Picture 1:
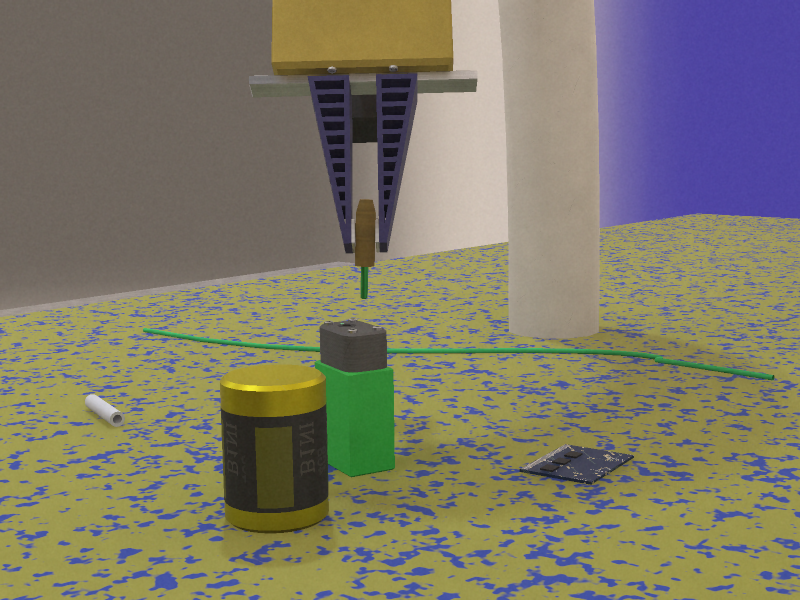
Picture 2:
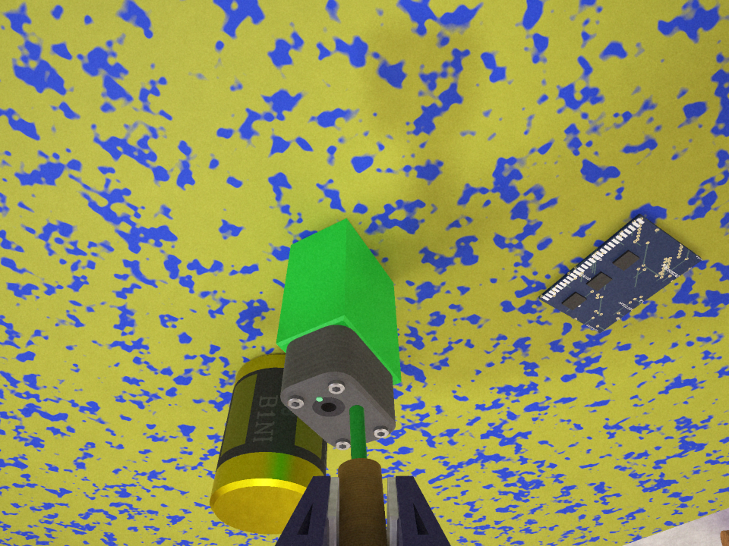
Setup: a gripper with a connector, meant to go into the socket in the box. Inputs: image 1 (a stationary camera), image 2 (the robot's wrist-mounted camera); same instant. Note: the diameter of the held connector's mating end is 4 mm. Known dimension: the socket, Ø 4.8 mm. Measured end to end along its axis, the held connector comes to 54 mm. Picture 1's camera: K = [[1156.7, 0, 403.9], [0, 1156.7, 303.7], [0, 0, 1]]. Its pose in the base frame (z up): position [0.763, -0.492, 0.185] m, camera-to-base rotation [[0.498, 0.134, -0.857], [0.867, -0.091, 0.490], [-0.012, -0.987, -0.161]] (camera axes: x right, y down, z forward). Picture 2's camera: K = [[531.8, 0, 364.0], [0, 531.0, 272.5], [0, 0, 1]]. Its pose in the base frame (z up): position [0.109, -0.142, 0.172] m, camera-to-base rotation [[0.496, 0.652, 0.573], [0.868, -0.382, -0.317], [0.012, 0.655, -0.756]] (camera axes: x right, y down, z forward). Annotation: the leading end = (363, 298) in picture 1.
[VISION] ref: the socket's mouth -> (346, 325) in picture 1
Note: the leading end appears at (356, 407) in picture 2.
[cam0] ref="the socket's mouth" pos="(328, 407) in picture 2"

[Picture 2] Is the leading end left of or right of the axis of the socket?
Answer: Right
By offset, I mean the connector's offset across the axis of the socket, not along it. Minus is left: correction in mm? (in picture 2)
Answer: -8.1 mm
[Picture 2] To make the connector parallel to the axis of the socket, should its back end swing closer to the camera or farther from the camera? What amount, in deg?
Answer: 0°
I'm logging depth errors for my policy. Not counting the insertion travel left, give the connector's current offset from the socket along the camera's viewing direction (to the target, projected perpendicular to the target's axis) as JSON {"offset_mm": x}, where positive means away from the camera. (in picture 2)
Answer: {"offset_mm": -16.7}
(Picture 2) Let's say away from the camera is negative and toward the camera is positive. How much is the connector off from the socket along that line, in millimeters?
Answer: +16.7 mm
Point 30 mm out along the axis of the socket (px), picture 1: (345, 269)
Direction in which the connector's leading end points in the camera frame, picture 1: [-0.03, 0.99, 0.16]
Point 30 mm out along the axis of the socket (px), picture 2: (324, 502)
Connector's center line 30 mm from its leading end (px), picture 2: (362, 518)
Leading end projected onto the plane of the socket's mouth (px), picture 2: (356, 373)
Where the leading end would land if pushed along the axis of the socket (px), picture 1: (364, 319)
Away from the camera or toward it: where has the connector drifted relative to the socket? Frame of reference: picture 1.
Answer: Away from it
